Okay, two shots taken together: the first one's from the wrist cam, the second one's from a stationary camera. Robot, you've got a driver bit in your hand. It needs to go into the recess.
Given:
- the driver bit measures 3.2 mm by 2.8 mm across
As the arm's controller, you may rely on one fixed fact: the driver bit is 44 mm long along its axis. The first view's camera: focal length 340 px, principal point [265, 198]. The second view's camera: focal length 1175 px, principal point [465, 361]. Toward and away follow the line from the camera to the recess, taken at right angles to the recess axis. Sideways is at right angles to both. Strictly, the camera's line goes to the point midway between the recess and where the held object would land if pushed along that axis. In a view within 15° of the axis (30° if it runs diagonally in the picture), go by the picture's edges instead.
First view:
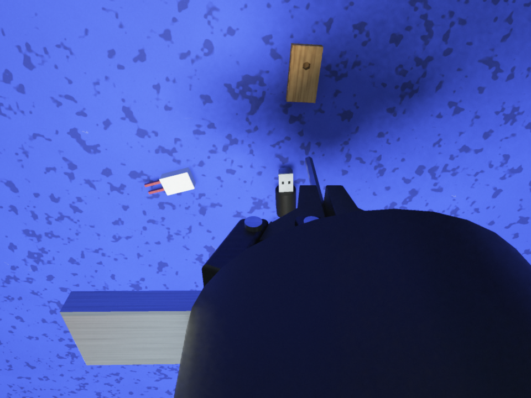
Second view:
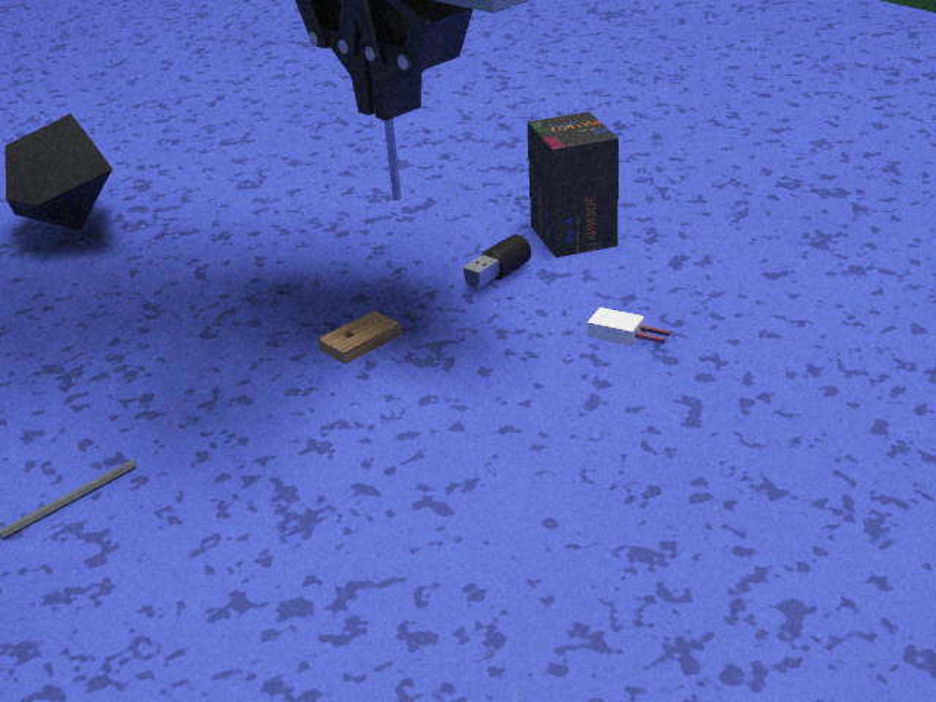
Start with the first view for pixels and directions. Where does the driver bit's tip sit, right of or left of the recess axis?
Left
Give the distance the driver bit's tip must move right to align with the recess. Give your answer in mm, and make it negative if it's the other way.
13.3
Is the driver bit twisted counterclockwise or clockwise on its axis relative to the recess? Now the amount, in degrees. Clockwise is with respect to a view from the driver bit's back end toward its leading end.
Unclear from this view: somewhere between 12° clockwise and 22° counterclockwise. I'd look again from closer, or from another side.
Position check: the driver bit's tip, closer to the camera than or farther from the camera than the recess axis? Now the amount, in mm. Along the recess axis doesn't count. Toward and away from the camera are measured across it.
Farther, 23.3 mm
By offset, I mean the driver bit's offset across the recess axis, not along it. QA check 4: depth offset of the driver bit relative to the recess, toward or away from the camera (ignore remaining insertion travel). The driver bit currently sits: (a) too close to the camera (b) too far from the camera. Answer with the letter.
b
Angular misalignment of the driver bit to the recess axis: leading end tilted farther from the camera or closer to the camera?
Farther
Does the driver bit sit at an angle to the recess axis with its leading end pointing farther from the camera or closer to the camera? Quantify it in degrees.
Farther, 2°
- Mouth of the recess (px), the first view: [306, 65]
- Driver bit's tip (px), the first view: [308, 159]
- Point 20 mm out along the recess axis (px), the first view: [312, 77]
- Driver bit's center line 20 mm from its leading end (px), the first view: [314, 184]
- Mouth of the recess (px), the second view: [348, 334]
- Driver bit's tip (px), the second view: [397, 199]
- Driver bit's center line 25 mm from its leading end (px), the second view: [389, 131]
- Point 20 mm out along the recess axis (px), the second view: [342, 285]
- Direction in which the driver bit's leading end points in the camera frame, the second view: [0.06, 0.82, 0.56]
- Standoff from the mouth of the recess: 43.0 mm
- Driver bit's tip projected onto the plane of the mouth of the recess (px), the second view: [408, 307]
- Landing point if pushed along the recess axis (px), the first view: [297, 120]
